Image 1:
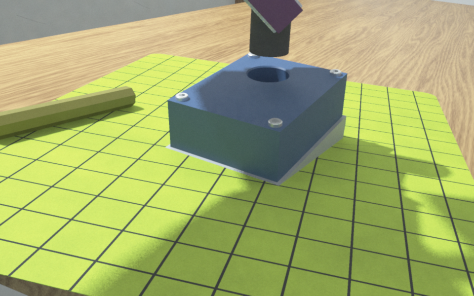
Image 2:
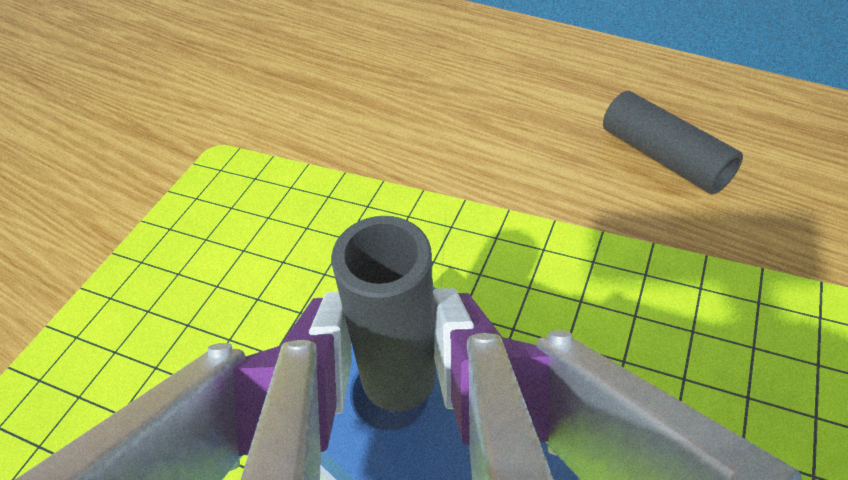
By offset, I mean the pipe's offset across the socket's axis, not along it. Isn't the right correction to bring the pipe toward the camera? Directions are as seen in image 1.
No

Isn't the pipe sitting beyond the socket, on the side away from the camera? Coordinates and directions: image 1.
No

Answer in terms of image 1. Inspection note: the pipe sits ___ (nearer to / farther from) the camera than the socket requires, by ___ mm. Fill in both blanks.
Nearer to, 2.8 mm

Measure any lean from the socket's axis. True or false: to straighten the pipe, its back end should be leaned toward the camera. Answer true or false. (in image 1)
true

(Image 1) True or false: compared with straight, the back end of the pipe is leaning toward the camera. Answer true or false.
false
